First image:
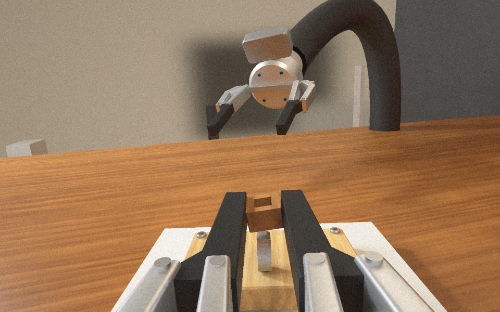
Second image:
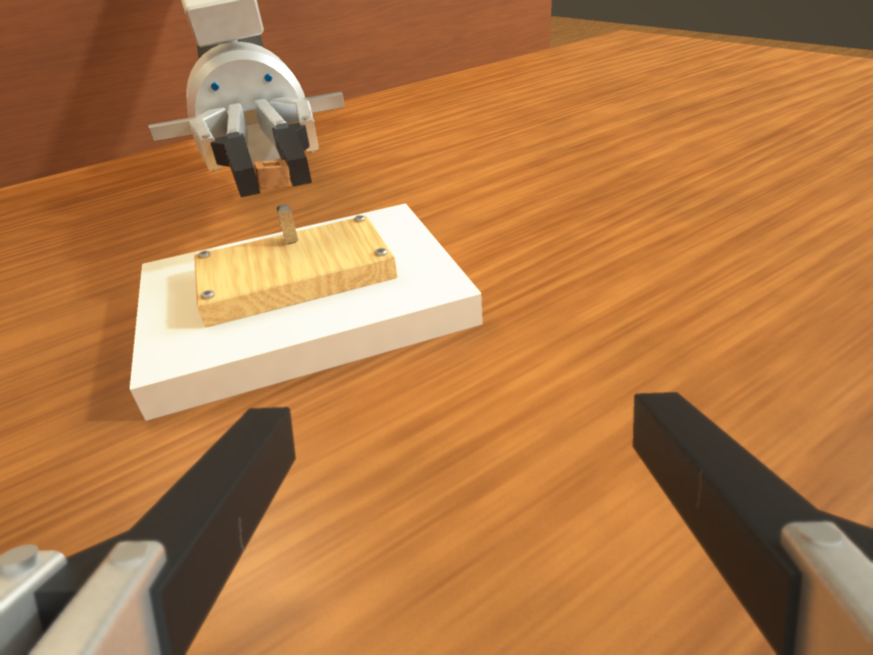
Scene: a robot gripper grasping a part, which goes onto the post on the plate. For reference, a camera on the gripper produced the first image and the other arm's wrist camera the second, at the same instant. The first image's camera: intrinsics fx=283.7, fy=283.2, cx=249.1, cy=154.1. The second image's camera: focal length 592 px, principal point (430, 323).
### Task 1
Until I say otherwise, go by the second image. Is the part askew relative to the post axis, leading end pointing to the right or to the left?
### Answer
left
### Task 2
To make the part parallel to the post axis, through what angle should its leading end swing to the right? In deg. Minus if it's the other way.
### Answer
7
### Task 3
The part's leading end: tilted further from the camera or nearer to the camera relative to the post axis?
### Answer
nearer
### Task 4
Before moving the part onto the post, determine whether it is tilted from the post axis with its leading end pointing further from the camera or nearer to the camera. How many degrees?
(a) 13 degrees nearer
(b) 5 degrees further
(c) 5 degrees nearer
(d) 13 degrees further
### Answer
c
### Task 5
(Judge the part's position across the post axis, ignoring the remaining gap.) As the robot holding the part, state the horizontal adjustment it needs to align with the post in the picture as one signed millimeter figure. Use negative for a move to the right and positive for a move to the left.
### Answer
-1.9 mm
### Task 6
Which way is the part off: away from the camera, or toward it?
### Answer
away
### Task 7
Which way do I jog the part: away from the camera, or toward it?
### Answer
toward
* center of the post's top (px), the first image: (263, 232)
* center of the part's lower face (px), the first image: (266, 221)
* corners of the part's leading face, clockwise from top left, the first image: (250, 215), (281, 210), (284, 228), (249, 233)
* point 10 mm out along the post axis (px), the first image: (262, 214)
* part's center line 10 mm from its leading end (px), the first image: (262, 202)
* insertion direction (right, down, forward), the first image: [0.05, 0.97, 0.23]
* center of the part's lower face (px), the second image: (273, 184)
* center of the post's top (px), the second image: (282, 205)
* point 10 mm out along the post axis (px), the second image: (278, 187)
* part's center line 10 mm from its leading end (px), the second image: (271, 164)
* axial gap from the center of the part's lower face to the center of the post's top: 9.6 mm
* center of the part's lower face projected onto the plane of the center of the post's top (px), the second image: (278, 201)
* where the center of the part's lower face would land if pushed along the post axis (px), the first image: (266, 240)
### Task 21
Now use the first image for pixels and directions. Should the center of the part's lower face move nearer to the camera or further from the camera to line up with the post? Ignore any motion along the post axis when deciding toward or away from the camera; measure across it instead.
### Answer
further
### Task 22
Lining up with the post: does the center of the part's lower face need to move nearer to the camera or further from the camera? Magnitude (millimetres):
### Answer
7.0 mm further
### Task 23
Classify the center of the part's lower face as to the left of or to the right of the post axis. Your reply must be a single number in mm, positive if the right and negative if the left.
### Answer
1.6
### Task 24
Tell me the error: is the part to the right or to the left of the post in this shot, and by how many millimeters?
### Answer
To the right, 1.6 millimeters
